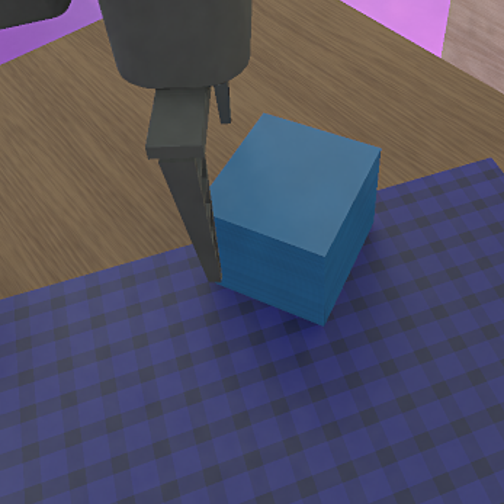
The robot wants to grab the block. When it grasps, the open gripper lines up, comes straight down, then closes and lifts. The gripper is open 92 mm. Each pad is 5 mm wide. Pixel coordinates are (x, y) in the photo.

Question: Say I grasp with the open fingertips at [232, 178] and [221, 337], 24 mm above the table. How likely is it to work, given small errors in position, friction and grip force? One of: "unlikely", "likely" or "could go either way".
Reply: unlikely
